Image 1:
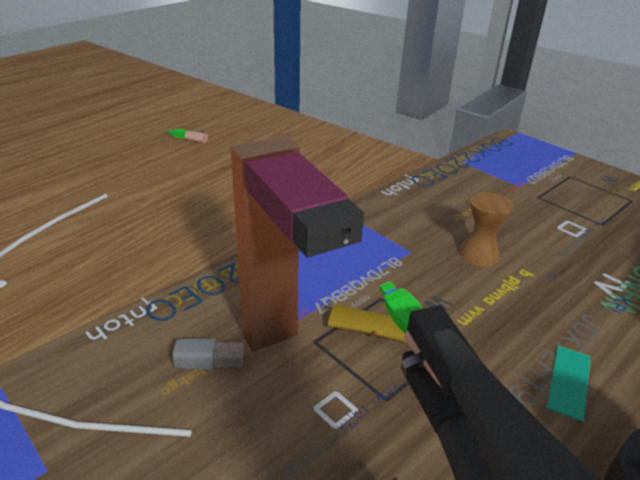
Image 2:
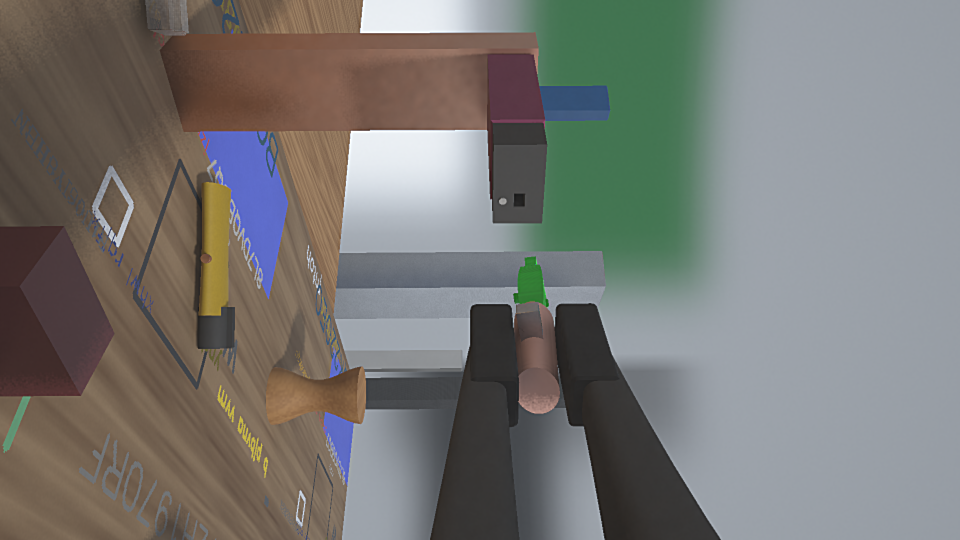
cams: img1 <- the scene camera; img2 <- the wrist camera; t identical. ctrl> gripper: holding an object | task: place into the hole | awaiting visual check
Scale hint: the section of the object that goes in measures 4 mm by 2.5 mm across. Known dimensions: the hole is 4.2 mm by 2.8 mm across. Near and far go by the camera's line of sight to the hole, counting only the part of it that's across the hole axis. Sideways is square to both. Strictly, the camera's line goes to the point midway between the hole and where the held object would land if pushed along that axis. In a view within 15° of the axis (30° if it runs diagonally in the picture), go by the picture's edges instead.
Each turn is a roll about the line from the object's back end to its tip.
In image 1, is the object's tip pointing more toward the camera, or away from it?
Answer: away
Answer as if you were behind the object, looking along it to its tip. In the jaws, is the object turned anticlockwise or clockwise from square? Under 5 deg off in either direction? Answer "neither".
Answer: anticlockwise
